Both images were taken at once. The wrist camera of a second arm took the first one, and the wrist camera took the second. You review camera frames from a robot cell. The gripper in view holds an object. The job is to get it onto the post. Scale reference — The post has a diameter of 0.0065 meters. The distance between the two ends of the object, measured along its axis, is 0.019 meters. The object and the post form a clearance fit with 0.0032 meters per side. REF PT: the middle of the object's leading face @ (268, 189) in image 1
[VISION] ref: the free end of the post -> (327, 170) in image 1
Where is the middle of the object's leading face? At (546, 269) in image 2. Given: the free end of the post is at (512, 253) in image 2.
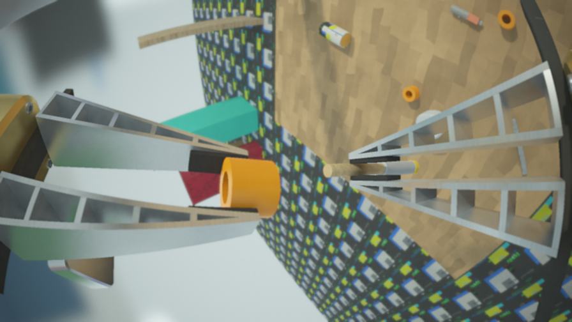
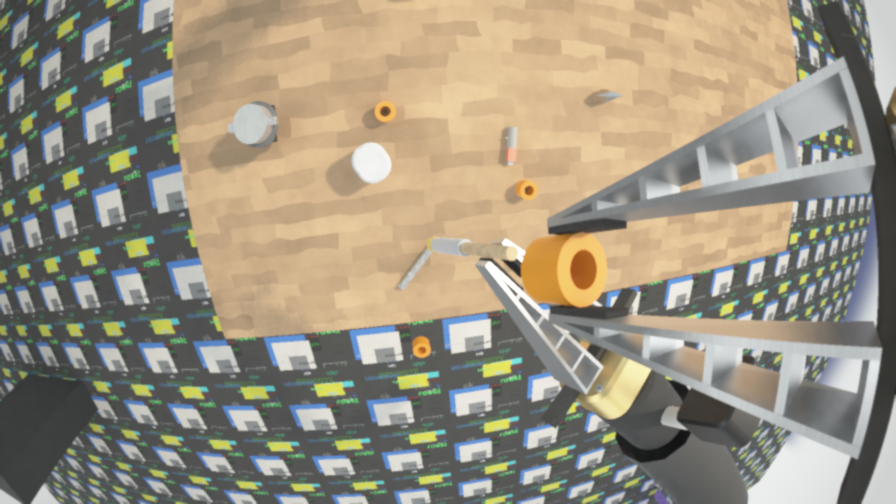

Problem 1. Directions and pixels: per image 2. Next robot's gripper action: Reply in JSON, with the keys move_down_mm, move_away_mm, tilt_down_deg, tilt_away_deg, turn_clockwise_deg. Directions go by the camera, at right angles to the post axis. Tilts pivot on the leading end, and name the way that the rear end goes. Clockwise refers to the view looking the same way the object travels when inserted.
{"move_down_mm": -4.7, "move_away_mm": 5.9, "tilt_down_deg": 6, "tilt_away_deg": 1, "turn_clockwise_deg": 0}
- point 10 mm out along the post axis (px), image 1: (310, 171)
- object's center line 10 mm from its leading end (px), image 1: (245, 188)
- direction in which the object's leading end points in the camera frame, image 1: [0.89, 0.08, 0.44]
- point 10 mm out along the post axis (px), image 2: (526, 254)
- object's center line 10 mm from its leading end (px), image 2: (565, 269)
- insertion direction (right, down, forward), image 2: [-0.43, -0.06, 0.90]
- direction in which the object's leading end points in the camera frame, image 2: [-0.43, 0.04, 0.90]
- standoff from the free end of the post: 30.2 mm
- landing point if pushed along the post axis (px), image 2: (500, 262)
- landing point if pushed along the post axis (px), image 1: (324, 185)
